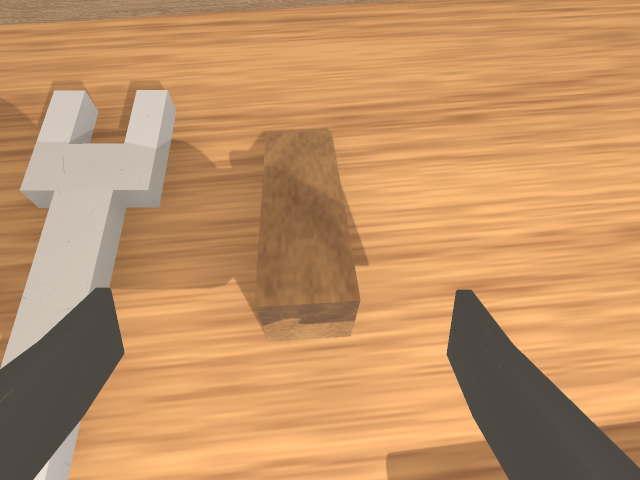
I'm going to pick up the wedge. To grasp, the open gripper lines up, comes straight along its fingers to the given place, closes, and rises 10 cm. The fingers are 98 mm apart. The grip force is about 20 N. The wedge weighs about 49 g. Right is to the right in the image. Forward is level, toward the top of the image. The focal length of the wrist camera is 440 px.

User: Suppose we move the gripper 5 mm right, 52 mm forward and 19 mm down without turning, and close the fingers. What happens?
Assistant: It's held firmly, and lifts cleanly.

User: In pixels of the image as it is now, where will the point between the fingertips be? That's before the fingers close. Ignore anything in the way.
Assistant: (306, 203)

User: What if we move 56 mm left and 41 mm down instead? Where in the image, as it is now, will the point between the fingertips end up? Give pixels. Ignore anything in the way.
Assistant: (143, 353)

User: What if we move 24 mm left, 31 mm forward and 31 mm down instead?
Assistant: (230, 267)

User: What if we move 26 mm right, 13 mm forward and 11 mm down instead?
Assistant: (368, 293)
